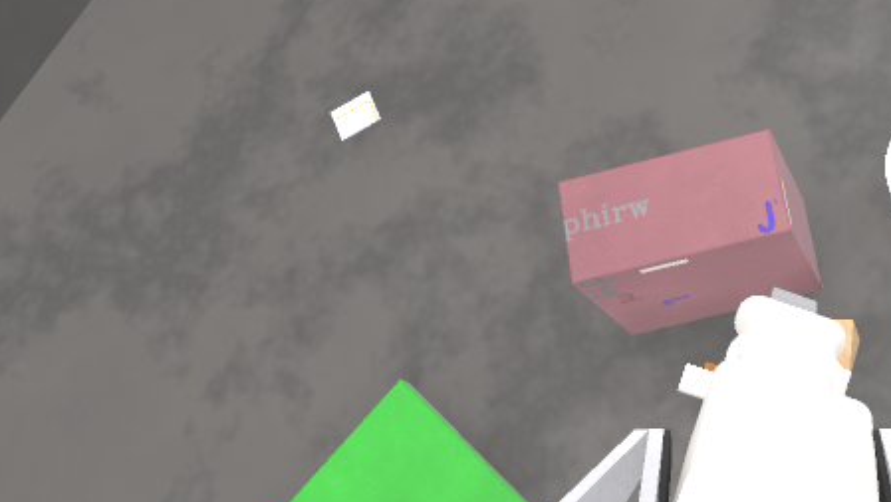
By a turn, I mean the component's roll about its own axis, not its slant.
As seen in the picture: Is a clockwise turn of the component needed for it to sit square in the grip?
no
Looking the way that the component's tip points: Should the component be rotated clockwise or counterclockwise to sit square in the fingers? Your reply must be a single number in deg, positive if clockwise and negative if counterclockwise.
-18
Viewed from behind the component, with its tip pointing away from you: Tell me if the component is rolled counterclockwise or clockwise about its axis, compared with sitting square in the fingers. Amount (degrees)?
clockwise, 18°
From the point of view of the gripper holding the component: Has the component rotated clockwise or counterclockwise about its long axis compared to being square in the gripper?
clockwise
